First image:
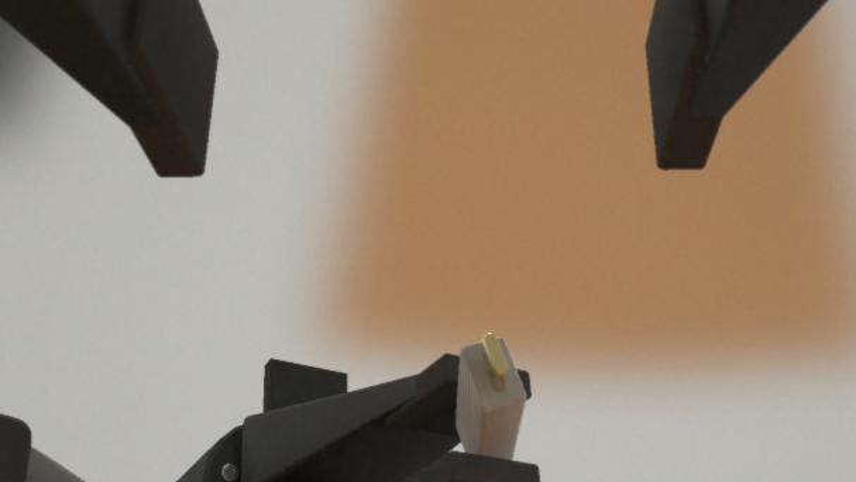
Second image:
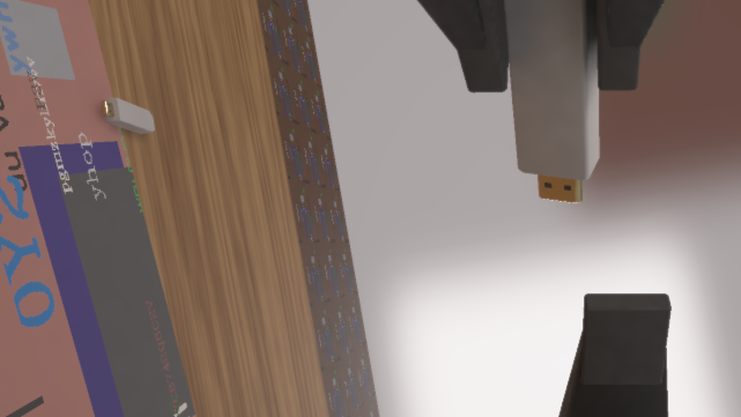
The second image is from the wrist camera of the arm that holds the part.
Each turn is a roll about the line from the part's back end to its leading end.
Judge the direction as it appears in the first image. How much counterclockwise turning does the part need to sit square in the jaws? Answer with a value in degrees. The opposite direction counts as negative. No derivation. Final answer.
-15

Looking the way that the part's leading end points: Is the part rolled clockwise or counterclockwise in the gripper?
Clockwise

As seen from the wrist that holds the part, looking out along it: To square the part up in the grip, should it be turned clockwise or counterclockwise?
Counterclockwise

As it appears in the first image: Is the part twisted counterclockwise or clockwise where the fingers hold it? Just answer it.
Counterclockwise
